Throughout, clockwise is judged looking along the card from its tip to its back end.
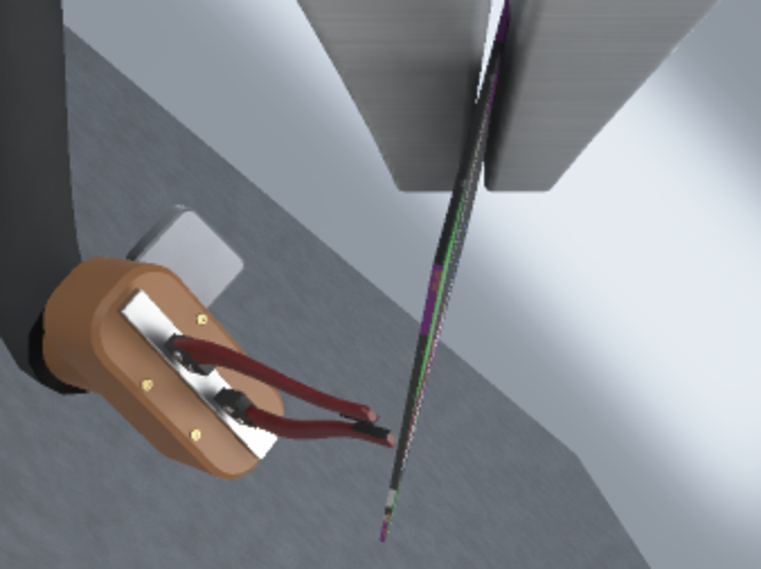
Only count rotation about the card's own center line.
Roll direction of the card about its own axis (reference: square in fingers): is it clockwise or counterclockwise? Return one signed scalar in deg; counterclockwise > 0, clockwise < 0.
15
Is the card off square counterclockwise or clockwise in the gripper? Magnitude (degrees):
Counterclockwise, 15 deg
